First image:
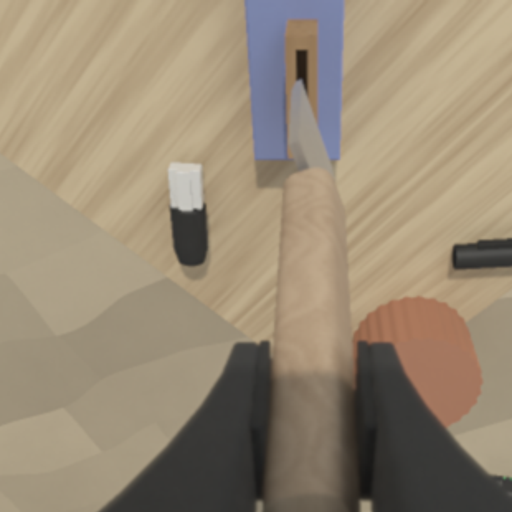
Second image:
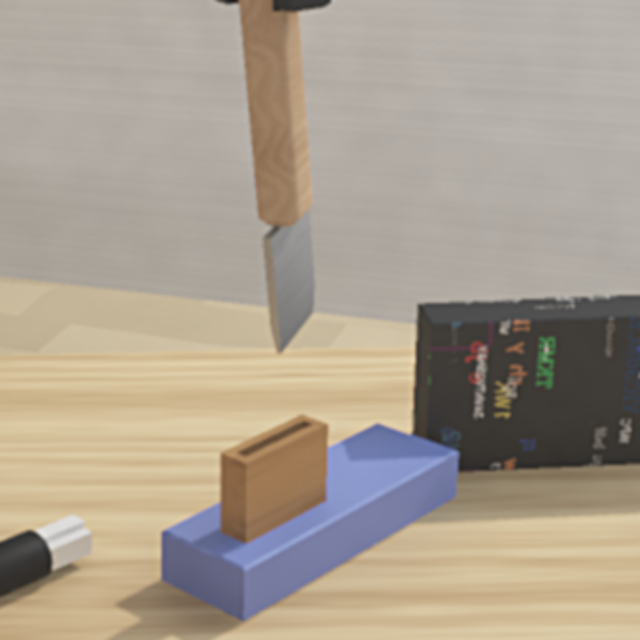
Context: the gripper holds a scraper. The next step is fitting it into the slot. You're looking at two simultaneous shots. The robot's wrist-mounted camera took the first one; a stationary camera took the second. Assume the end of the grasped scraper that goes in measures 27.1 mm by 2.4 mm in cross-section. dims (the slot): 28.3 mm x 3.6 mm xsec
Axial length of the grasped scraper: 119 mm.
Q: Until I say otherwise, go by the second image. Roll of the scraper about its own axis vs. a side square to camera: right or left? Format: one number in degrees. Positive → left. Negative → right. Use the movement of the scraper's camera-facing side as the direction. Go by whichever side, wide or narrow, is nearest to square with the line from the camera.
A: +23
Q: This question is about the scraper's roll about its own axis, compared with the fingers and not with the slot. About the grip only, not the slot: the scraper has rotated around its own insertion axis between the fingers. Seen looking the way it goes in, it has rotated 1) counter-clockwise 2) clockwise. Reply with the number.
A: 1
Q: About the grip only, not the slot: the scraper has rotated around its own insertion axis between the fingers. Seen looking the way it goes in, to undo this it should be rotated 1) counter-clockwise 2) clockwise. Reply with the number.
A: 2
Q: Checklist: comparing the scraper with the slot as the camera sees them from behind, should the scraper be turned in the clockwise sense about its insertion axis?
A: Yes
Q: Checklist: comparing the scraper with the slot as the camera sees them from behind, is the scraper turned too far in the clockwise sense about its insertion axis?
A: No
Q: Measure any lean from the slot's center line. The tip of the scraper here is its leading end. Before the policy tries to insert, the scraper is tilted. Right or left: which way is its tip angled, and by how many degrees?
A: Right, 5 degrees
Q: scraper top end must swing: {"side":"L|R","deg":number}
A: {"side":"R","deg":5}
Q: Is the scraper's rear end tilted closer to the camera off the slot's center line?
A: Yes
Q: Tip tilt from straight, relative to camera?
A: 6° away from the camera.
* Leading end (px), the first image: (315, 126)
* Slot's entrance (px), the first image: (302, 101)
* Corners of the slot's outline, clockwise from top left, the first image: (295, 49), (307, 49), (308, 149), (296, 149)
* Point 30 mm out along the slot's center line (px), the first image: (300, 137)
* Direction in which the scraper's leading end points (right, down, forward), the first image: [0.00, -0.75, 0.66]
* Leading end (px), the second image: (295, 332)
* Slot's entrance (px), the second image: (275, 438)
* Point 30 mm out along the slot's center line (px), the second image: (276, 335)
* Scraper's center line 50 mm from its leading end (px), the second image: (281, 157)
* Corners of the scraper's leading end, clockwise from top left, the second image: (309, 312), (313, 313), (281, 354), (276, 353)
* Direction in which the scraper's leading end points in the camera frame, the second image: [0.12, 0.91, 0.41]
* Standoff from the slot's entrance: 30.9 mm
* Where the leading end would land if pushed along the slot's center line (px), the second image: (293, 438)
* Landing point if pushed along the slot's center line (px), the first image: (315, 90)
